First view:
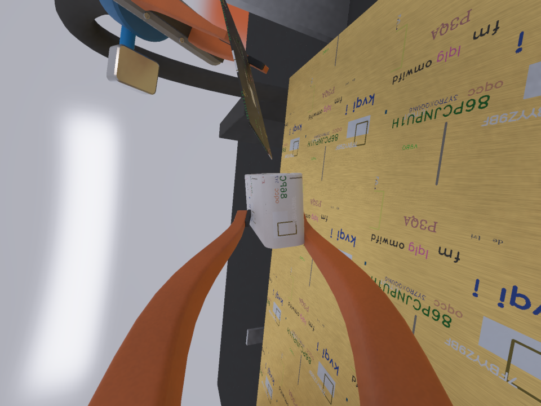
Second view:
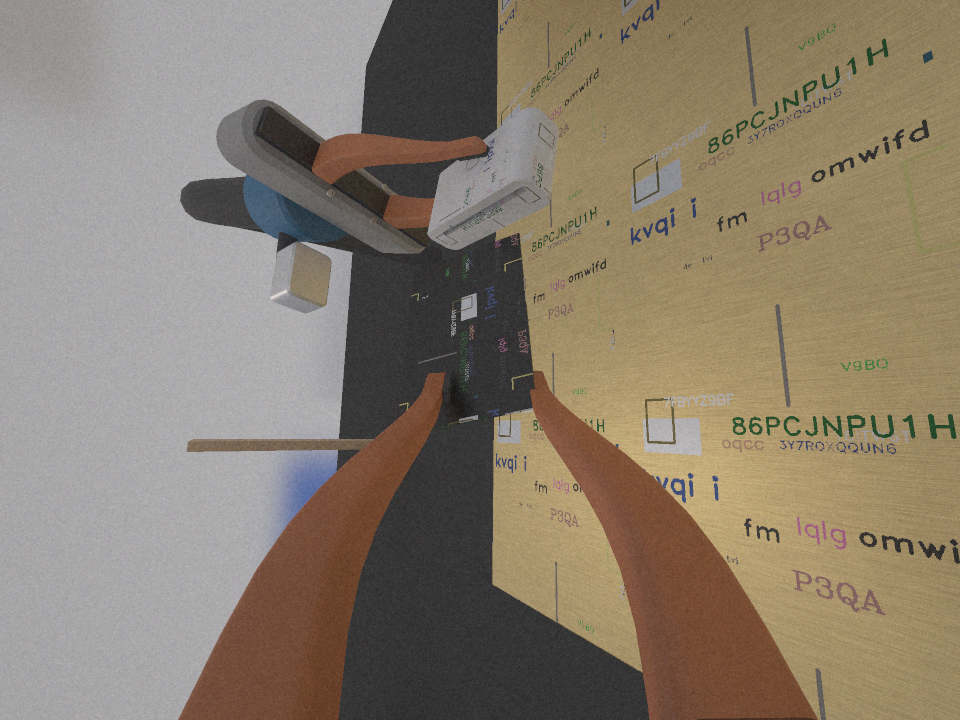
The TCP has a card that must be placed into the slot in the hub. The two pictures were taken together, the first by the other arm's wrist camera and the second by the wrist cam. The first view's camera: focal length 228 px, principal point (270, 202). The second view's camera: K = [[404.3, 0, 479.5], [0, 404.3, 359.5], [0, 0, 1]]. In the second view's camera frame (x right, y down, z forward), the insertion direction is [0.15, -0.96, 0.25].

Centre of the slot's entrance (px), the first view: (260, 174)
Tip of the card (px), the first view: (262, 144)
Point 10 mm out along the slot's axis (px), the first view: (259, 158)
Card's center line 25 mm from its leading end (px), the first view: (253, 106)
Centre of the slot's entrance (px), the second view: (479, 214)
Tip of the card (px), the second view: (464, 253)
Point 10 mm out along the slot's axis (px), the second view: (476, 233)
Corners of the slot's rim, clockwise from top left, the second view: (442, 232), (521, 186), (527, 190), (446, 235)
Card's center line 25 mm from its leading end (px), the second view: (463, 293)
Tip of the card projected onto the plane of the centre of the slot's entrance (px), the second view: (470, 221)
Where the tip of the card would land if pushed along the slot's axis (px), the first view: (264, 174)
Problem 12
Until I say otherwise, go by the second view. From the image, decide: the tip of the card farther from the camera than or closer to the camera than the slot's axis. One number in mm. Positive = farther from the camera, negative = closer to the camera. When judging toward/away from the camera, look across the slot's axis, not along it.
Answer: 6.9
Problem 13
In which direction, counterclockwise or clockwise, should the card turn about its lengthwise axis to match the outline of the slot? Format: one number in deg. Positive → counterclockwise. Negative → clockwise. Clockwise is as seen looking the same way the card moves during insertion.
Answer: 23
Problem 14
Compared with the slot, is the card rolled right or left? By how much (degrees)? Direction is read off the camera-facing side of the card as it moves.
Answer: 23 degrees right
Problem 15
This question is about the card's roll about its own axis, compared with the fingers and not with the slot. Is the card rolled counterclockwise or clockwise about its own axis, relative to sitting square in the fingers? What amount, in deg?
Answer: 23 degrees counterclockwise
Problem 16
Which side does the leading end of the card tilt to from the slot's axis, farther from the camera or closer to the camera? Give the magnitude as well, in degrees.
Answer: 20 degrees farther
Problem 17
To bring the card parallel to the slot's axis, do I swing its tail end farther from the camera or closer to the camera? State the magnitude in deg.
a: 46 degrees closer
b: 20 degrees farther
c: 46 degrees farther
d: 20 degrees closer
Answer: b
